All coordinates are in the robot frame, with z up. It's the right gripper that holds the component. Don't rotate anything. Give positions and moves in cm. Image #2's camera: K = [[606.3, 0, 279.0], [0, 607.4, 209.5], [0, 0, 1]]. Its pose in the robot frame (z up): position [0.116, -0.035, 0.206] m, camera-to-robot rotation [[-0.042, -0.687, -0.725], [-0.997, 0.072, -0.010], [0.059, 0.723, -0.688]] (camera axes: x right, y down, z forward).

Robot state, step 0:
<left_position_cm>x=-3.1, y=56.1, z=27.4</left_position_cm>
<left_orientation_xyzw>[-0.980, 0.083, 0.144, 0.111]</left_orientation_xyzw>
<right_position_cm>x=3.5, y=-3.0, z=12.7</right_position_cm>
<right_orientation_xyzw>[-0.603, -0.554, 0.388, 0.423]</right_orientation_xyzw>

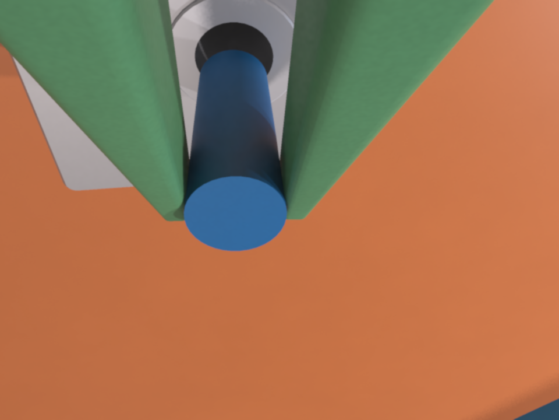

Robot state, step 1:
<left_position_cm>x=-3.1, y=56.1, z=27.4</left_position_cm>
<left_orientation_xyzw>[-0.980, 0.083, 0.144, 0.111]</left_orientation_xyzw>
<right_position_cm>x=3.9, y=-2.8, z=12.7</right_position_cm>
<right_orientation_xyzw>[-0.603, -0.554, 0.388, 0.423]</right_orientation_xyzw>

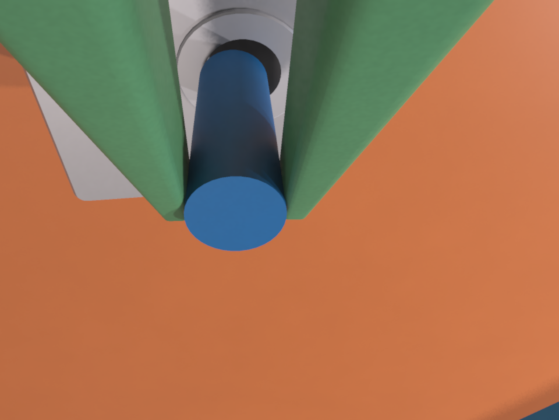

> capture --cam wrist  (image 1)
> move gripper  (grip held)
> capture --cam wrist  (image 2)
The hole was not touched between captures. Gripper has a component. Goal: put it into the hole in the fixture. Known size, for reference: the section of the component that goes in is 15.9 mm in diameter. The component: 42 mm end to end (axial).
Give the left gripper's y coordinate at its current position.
56.1
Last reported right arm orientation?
[-0.603, -0.554, 0.388, 0.423]
